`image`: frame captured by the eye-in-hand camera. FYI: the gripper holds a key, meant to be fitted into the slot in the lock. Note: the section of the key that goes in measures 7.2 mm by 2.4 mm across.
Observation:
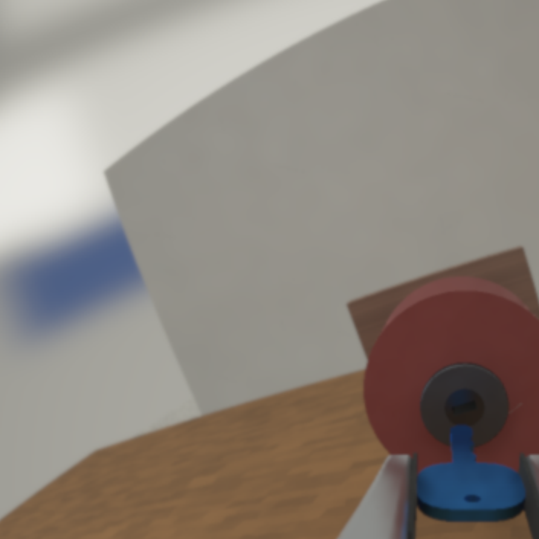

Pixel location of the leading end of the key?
(461, 428)
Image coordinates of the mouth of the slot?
(464, 408)
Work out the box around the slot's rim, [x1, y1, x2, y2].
[451, 400, 477, 415]
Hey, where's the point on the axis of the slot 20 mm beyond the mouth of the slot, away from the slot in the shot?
(466, 429)
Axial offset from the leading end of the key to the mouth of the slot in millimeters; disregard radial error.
11 mm
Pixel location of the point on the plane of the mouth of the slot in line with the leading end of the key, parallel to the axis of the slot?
(460, 416)
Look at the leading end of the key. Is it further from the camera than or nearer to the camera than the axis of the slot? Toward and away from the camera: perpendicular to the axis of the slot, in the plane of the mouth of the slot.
Further
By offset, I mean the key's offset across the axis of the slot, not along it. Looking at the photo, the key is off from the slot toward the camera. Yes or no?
No
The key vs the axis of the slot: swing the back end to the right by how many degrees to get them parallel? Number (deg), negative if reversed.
-1
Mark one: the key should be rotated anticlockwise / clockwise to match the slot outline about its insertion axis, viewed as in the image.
anticlockwise
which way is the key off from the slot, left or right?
left
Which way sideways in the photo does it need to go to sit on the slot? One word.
right
